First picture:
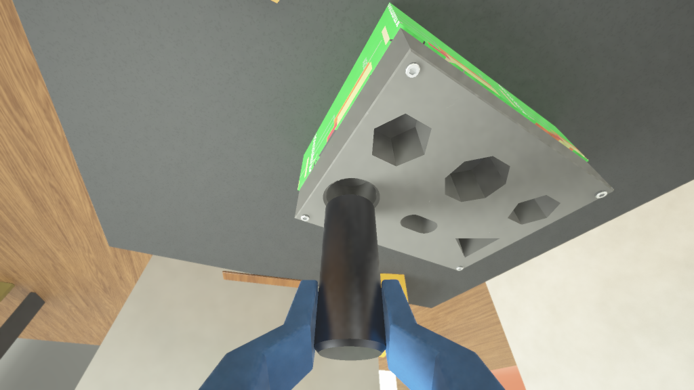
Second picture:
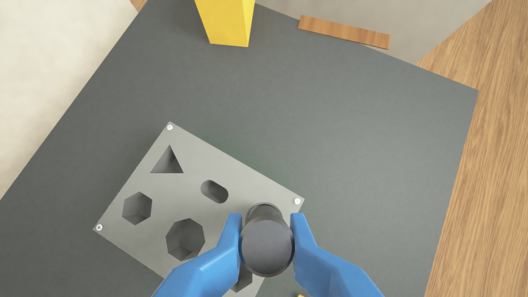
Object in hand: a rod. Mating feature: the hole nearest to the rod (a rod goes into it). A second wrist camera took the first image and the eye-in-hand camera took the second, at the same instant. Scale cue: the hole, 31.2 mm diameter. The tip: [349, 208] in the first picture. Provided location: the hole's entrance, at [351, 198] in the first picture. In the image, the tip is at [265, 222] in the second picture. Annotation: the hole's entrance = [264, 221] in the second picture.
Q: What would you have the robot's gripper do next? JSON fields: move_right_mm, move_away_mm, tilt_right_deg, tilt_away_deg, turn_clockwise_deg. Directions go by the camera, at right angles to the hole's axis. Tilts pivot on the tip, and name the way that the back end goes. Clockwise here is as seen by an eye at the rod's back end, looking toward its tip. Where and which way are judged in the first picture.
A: {"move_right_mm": 0.9, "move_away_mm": -0.4, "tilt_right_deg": 0, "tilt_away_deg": 0, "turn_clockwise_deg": 0}
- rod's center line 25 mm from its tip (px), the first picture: [349, 245]
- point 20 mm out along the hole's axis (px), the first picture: [351, 225]
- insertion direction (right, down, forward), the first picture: [0.00, -0.73, 0.68]
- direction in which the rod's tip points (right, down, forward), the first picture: [0.01, -0.73, 0.68]
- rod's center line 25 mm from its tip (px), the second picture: [265, 227]
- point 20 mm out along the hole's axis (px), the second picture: [264, 225]
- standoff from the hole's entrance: 7.6 mm
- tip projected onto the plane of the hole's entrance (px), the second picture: [265, 221]
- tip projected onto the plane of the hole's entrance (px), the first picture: [349, 199]

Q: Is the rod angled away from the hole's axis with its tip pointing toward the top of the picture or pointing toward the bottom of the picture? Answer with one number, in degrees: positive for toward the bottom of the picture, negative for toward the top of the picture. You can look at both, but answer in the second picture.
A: 0
